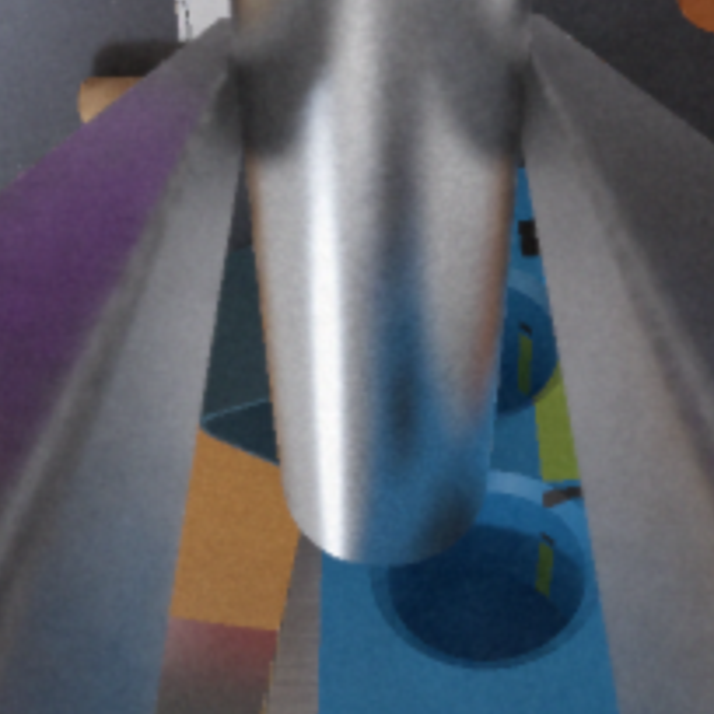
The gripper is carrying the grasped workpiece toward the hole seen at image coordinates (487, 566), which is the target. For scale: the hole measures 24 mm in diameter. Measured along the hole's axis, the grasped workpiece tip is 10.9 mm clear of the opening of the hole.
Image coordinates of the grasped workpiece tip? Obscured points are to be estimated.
[384, 478]

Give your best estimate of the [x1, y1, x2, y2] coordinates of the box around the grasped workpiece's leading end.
[283, 398, 486, 565]

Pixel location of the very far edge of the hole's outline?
[481, 484]

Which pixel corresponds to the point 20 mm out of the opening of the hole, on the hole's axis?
[488, 486]

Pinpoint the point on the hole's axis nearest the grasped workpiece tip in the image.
[488, 525]

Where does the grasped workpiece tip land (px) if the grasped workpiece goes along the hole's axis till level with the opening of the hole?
[389, 522]

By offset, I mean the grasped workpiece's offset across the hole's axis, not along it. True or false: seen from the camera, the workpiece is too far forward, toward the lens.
False

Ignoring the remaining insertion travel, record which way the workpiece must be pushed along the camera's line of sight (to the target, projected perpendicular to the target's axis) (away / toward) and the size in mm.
Toward, 7.1 mm

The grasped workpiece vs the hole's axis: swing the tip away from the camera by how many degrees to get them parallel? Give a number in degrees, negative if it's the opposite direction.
0.1

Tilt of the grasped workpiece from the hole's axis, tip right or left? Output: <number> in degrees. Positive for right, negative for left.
-2.6

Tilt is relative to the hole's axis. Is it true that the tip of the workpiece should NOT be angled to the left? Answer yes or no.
yes

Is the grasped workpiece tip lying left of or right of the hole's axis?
Left

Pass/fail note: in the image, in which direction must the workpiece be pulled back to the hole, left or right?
Right
